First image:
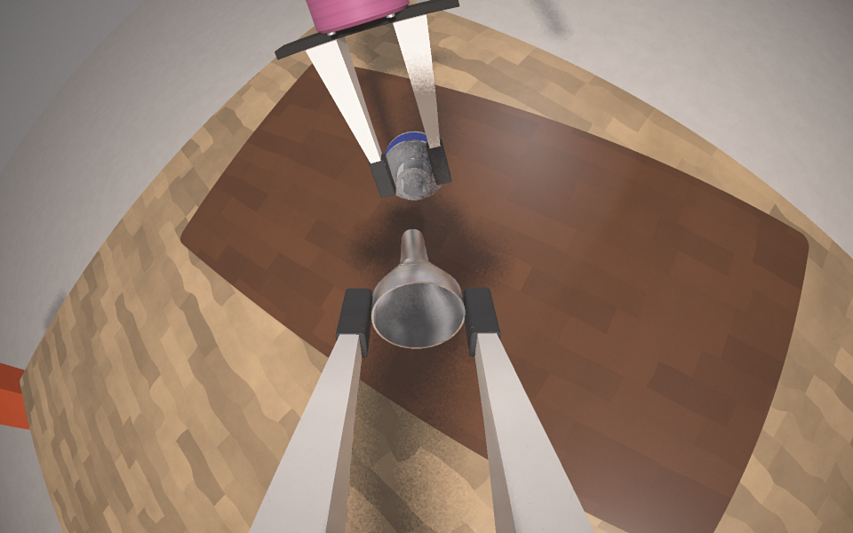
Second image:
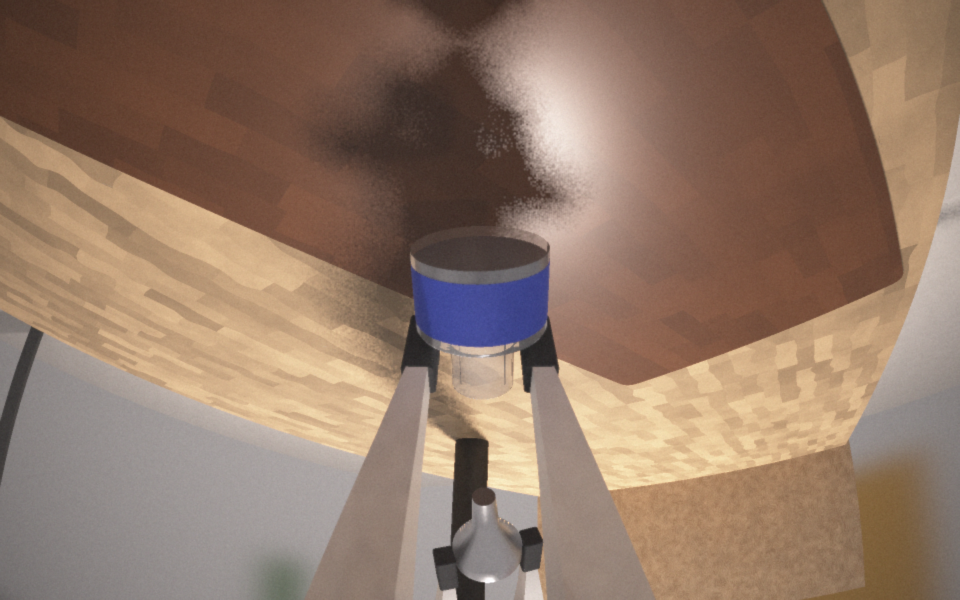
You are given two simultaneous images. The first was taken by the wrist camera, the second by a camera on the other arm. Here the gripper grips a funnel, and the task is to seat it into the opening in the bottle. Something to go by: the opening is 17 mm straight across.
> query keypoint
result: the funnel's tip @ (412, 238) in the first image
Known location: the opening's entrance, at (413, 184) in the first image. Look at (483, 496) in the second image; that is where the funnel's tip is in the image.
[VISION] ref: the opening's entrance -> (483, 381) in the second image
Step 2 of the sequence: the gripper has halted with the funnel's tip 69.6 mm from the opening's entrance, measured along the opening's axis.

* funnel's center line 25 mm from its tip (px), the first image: (414, 267)
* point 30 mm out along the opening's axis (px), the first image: (413, 202)
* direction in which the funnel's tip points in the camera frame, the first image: [-0.07, -0.61, 0.79]
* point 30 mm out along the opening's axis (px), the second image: (484, 439)
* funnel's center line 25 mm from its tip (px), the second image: (485, 523)
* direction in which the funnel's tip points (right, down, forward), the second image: [-0.04, -0.86, -0.52]
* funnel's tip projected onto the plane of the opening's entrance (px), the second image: (480, 377)
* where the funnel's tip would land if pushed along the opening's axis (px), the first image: (413, 188)

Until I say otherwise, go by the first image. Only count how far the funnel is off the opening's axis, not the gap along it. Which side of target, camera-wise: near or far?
Far.

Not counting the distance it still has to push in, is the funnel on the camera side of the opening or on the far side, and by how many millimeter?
On the far side, 3 mm.

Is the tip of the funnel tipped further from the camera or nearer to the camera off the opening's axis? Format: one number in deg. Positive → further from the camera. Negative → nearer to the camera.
-5

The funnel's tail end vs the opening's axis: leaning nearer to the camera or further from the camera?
further

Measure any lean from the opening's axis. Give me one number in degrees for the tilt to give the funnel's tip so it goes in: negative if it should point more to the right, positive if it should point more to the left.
-3°

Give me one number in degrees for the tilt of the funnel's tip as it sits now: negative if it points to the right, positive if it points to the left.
+3°
